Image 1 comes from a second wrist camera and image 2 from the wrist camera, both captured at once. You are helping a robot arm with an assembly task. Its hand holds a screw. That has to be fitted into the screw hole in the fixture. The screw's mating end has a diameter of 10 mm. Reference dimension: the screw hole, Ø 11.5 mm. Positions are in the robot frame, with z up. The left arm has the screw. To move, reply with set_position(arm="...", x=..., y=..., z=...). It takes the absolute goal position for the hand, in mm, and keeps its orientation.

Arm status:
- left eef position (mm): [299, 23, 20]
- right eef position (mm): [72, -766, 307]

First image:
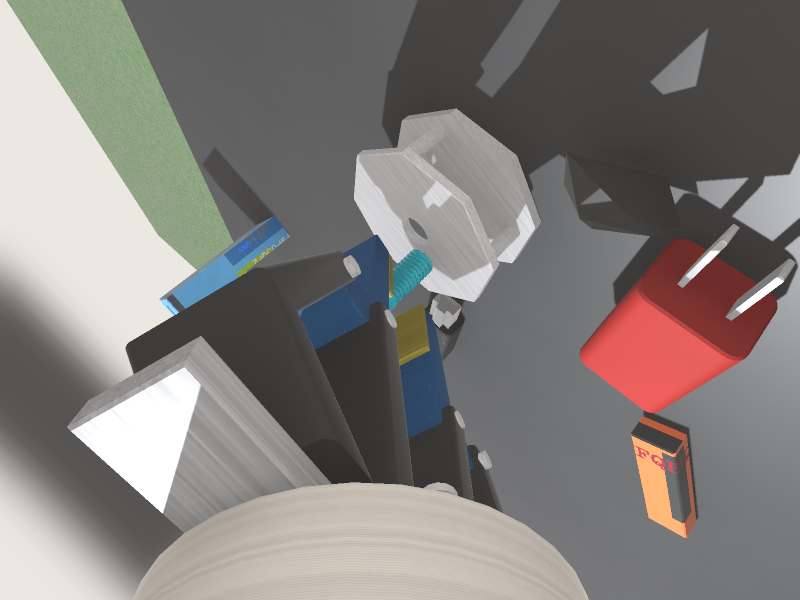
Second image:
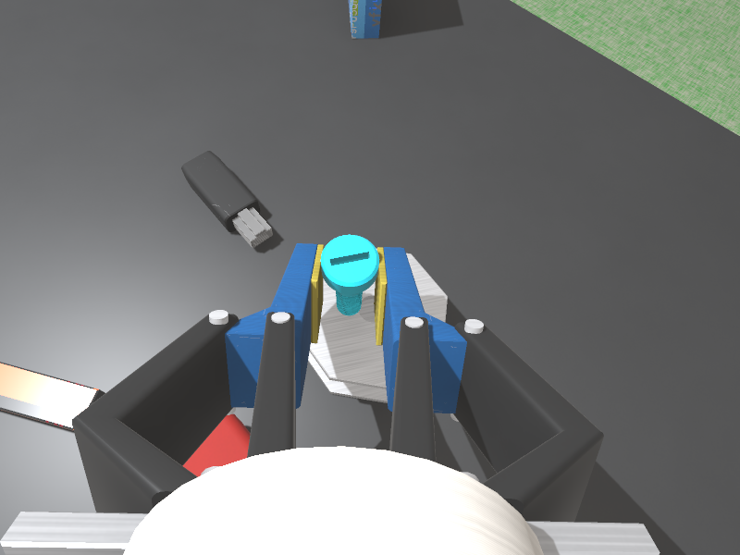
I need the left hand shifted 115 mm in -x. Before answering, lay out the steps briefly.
Now at [299, 23, 20]
Move by [-115, 0, 0]
x: 299 - 115 = 184
y: 23 + 0 = 23
z: 20 + 0 = 20
Answer: set_position(arm="left", x=184, y=23, z=20)

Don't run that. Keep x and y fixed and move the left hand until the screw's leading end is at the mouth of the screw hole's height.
set_position(arm="left", x=299, y=23, z=17)
